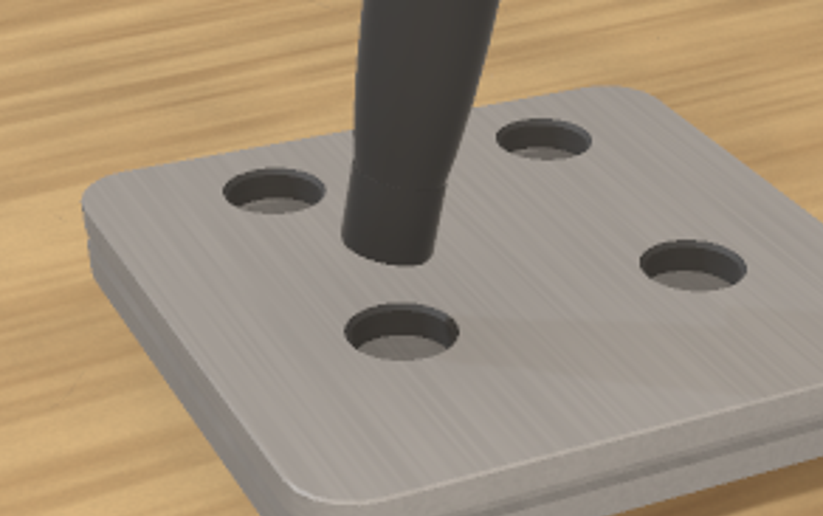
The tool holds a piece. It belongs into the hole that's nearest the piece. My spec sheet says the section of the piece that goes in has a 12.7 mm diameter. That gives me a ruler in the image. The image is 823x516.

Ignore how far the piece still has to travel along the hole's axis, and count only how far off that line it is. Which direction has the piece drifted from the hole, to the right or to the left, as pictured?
It has drifted to the left.

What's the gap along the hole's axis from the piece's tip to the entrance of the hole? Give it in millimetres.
11.8 mm

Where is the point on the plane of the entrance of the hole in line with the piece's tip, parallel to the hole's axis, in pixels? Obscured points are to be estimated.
(388, 327)

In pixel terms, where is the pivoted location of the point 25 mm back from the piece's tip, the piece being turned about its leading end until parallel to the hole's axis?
(381, 57)

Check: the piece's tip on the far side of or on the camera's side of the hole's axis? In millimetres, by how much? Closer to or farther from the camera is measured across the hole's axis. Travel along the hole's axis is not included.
Far side, 1.0 mm

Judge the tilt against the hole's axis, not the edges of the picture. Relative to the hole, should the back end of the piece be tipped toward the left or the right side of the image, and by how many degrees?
Toward the left side, 11 degrees

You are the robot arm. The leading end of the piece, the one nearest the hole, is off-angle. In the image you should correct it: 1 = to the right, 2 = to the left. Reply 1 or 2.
1

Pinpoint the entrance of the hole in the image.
(401, 331)

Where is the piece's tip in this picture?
(386, 247)

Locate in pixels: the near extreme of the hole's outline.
(402, 357)

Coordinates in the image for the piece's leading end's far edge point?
(385, 230)
